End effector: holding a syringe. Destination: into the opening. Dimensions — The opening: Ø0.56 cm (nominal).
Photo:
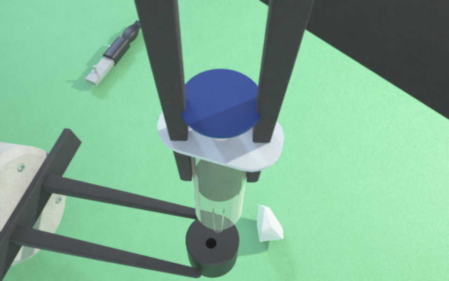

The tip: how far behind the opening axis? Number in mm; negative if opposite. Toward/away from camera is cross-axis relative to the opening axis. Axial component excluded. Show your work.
Tip at [218, 228], opening at [211, 243]
Gap along the axis ≈ 13.8 mm
Pushed straight in, it lands at [218, 238]
Its miss has a component of 4.7 px away from the viewer
Scale that way ≈ 1.93 px/mm
Offset = 4.7 / 1.93 = 2.4 mm
Answer: 2.4

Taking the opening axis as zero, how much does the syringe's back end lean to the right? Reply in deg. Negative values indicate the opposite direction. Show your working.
Tip at [218, 228]
50 mm back along its center line: [219, 180]
If it were straight, that would be at [218, 181]
The difference has a component of 1.0 px to the right
At about 2.64 px/mm, that's 1.0 / 2.64 = 0.4 mm
Its back end leans asin(0.4 / 50) = 0° that way
Answer: 0

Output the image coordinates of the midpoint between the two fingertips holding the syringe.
[219, 177]

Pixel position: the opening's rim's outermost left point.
[205, 243]

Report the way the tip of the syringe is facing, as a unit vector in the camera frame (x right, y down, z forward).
[-0.02, 0.54, 0.84]

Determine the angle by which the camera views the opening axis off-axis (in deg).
19°

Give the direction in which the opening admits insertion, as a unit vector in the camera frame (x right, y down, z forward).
[-0.01, 0.53, 0.85]
